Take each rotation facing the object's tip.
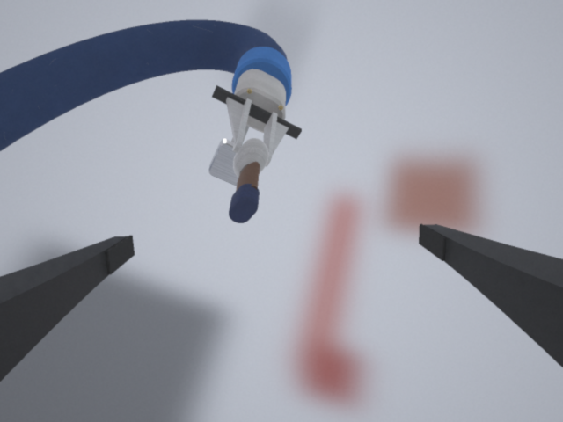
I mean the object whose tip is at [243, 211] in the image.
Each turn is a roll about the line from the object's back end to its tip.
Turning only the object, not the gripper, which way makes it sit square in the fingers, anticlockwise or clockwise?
anticlockwise
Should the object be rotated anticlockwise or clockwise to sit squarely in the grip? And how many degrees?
9° anticlockwise
